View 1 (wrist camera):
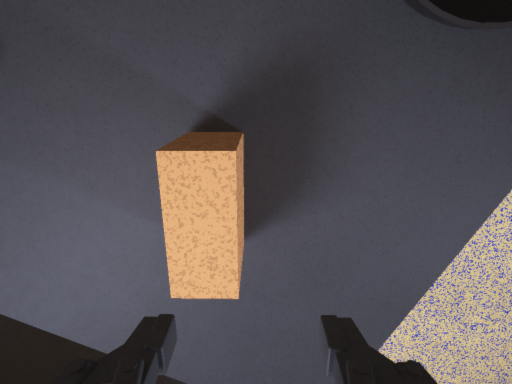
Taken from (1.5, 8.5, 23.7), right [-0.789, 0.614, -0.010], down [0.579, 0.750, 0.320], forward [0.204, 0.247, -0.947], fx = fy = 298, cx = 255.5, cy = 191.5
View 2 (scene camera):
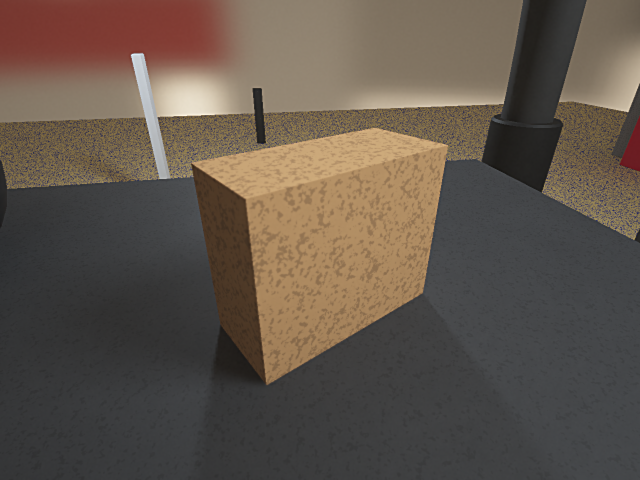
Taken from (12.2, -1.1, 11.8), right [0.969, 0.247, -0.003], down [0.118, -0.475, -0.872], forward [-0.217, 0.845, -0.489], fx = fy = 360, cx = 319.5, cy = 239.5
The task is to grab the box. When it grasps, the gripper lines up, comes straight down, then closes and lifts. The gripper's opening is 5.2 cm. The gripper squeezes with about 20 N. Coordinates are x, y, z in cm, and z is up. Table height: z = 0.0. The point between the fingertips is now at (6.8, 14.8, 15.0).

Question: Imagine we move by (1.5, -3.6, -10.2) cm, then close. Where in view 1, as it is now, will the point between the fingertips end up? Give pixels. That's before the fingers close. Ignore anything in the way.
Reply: (201, 189)

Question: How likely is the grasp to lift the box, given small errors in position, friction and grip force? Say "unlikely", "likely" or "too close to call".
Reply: too close to call

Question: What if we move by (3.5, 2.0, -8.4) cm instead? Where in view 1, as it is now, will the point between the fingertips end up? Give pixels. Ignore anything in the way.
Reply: (230, 278)

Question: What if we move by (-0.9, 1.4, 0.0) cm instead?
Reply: (289, 340)

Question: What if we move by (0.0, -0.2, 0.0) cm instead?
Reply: (243, 323)

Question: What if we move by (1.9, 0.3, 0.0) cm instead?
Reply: (214, 356)

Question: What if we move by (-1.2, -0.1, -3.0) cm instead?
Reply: (269, 261)

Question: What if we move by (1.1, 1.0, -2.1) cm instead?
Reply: (244, 317)

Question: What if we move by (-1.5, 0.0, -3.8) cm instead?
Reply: (275, 251)

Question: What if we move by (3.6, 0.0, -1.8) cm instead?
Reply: (186, 335)
